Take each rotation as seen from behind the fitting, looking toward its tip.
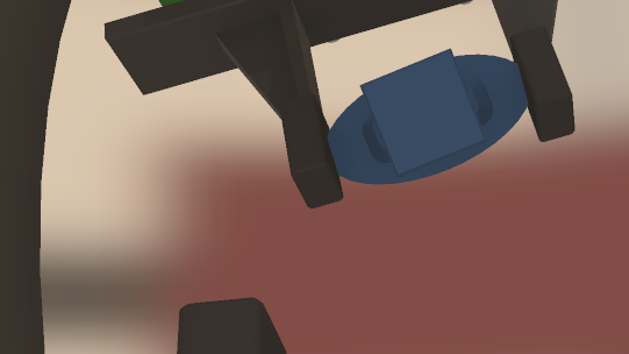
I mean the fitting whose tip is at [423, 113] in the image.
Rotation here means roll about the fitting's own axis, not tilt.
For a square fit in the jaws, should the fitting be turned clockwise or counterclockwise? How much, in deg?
6° counterclockwise
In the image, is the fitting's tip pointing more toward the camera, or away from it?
toward
